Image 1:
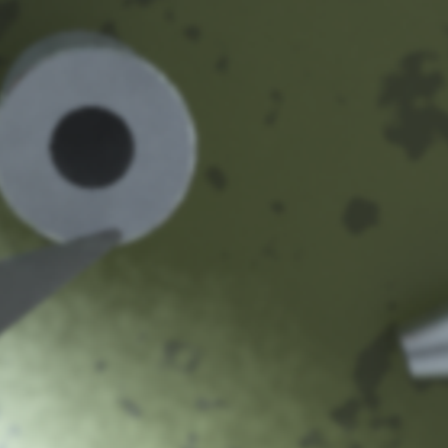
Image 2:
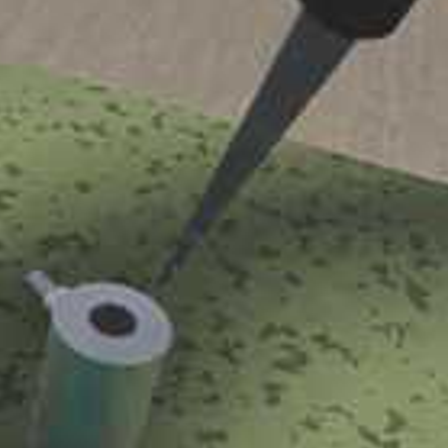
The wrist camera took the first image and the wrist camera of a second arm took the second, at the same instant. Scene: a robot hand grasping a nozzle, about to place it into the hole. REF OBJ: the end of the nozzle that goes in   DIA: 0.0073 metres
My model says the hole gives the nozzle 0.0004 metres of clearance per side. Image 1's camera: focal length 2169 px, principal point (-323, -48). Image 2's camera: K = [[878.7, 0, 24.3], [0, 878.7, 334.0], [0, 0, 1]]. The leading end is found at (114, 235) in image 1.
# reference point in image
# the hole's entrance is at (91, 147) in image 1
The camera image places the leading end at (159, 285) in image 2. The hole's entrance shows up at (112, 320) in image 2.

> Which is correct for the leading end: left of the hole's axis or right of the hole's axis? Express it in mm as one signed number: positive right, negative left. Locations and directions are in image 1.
1.9

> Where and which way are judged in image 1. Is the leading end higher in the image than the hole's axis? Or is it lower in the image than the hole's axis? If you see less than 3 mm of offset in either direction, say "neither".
lower

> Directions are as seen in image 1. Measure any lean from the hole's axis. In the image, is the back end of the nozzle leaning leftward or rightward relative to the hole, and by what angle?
Leftward, 17°

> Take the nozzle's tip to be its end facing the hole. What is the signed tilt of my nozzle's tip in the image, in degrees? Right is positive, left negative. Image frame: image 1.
17°
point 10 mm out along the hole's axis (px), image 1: (94, 156)
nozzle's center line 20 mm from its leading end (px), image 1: (51, 267)
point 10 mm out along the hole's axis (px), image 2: (125, 270)
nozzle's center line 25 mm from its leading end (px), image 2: (225, 183)
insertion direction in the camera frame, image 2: [-0.12, 0.73, 0.68]
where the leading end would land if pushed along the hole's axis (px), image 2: (152, 306)
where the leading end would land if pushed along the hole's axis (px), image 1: (112, 229)

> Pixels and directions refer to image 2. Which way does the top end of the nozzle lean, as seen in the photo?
Right

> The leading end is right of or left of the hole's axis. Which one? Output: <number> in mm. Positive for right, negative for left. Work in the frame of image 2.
5.6

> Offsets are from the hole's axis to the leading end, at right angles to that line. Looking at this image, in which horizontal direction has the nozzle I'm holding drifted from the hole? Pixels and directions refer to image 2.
To the right.
